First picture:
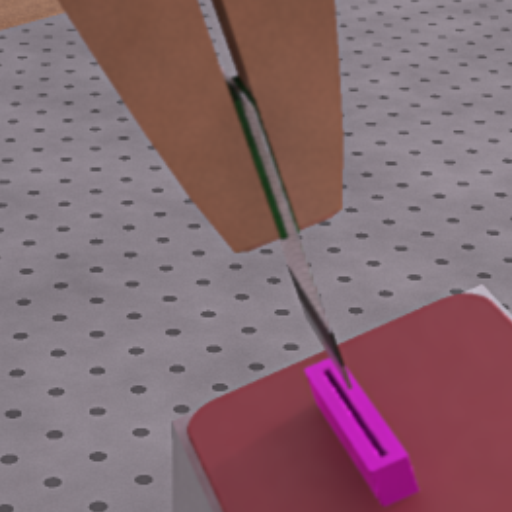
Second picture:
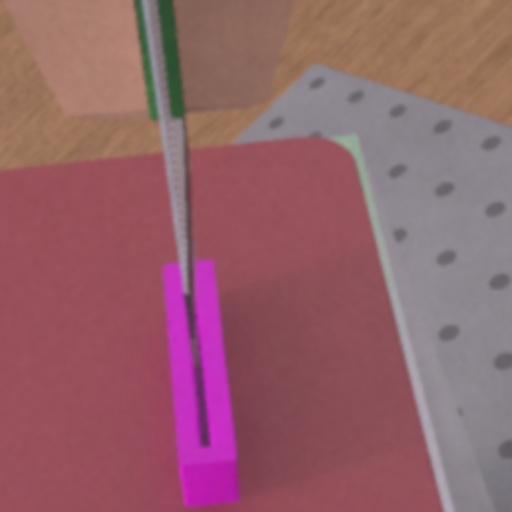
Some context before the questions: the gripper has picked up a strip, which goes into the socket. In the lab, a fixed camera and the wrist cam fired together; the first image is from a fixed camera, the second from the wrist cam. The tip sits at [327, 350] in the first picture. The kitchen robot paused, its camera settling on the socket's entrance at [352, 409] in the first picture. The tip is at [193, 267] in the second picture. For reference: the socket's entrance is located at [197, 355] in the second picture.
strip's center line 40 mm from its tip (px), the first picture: [246, 120]
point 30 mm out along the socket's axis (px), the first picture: [299, 255]
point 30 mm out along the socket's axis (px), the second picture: [168, 115]
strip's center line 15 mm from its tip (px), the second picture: [177, 148]
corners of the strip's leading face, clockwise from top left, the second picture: [187, 183], [192, 182], [199, 361], [193, 362]
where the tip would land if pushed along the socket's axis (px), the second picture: [202, 353]
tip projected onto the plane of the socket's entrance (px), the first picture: [349, 412]
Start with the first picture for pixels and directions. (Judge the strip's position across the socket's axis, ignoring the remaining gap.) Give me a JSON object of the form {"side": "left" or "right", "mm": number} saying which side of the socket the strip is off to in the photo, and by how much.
{"side": "left", "mm": 0.7}
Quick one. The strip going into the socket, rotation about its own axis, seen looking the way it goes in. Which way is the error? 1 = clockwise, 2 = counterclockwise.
1
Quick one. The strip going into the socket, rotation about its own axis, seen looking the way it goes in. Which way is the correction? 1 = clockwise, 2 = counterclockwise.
2
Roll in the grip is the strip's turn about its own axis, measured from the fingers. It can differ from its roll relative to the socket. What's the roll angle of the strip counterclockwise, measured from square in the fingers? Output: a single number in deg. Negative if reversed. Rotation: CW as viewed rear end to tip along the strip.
0
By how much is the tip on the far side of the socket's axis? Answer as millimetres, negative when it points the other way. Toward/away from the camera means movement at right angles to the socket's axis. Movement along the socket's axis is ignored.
-0.2
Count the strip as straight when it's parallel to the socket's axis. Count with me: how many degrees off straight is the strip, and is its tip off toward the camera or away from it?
5 degrees, toward the camera.
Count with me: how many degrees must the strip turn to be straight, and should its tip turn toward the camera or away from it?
5 degrees, away from the camera.
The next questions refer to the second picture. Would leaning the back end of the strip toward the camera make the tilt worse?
Yes
